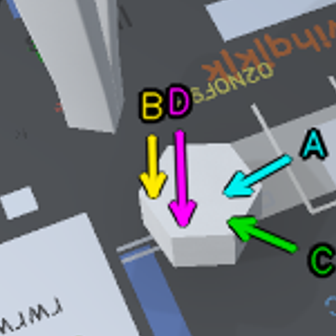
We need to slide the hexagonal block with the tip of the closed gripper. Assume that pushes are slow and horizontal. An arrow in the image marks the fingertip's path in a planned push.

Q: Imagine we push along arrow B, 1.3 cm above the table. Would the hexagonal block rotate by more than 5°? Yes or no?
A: Yes
